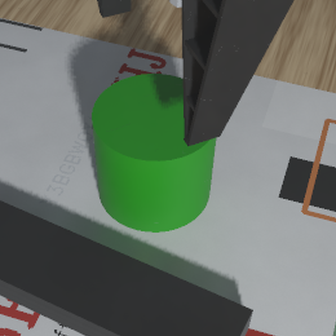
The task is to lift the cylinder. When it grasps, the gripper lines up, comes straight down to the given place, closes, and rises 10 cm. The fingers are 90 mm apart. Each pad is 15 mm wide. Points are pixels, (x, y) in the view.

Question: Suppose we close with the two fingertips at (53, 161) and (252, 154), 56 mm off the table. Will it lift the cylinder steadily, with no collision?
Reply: No.
